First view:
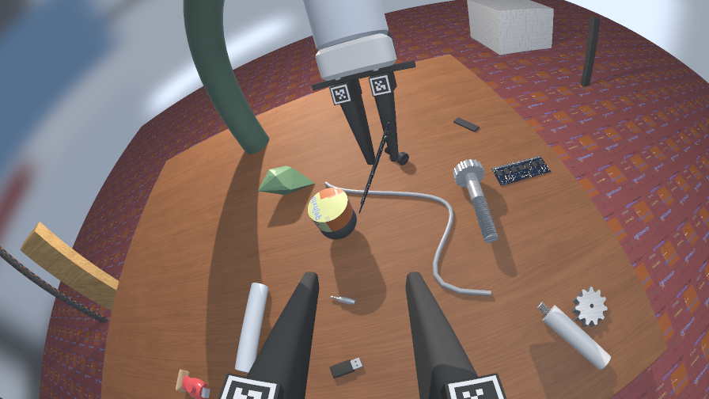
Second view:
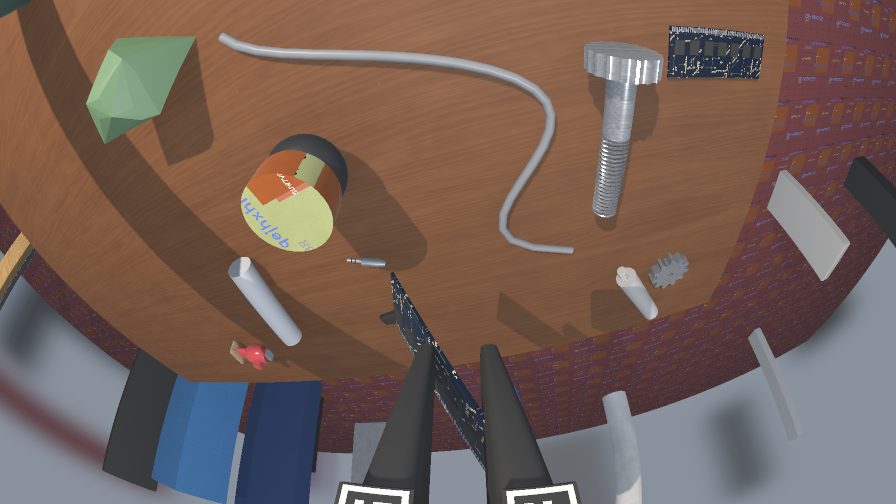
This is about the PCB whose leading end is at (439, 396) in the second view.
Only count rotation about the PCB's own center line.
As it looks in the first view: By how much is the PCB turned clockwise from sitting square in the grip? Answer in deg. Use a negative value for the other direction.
+30
